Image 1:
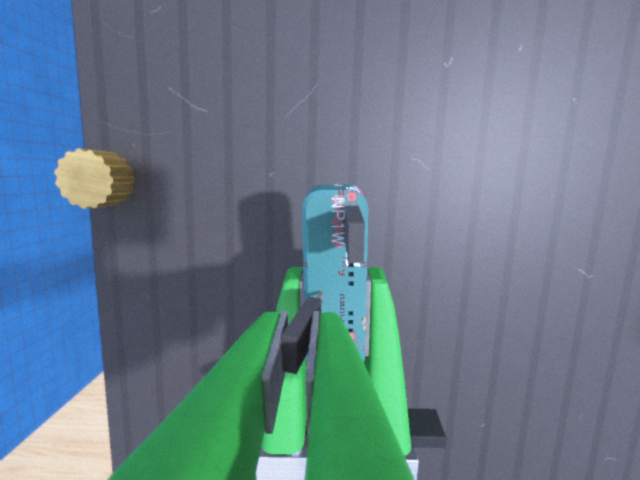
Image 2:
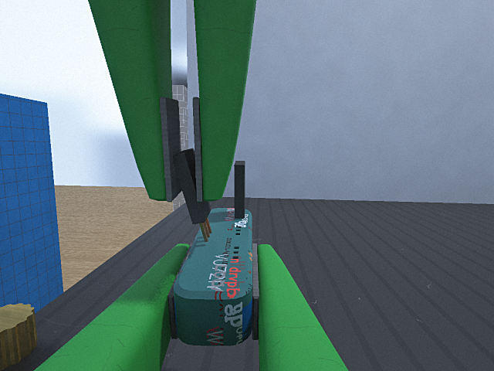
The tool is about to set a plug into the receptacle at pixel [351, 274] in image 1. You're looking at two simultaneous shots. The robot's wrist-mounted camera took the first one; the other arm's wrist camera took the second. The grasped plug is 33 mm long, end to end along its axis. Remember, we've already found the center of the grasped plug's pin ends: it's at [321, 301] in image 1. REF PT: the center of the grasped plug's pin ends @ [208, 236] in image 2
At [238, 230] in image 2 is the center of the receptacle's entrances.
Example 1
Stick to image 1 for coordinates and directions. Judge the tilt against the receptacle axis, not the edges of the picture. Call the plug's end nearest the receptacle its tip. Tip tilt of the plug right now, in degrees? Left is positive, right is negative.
-14°
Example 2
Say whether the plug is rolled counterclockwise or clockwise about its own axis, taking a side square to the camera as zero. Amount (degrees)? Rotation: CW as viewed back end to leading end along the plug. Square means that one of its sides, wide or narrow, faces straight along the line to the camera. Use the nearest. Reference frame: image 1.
counterclockwise, 25°
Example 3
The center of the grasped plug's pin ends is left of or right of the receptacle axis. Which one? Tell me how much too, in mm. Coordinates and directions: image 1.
left, 11 mm
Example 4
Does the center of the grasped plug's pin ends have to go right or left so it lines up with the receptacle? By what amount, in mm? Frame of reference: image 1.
right, 11 mm
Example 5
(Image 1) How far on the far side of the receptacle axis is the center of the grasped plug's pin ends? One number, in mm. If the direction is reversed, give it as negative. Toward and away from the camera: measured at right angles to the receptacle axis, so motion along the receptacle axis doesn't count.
10
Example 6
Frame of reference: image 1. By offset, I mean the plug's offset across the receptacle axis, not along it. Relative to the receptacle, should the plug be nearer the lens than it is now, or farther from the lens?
Nearer
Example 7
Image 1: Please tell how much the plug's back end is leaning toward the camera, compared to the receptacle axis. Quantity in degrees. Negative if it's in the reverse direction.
-1
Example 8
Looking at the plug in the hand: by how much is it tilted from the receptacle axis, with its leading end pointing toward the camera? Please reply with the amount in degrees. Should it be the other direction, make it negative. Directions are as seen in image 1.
1
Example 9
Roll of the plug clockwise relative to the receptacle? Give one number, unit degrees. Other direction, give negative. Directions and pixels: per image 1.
3
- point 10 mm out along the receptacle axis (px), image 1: [352, 286]
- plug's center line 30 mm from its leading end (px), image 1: [291, 350]
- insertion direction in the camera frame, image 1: [0.04, -0.28, 0.96]
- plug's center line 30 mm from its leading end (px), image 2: [185, 158]
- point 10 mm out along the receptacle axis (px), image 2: [238, 206]
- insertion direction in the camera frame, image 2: [0.00, 0.97, 0.24]
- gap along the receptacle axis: 1 mm
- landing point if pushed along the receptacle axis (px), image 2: [208, 240]
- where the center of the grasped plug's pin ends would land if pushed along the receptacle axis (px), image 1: [321, 300]
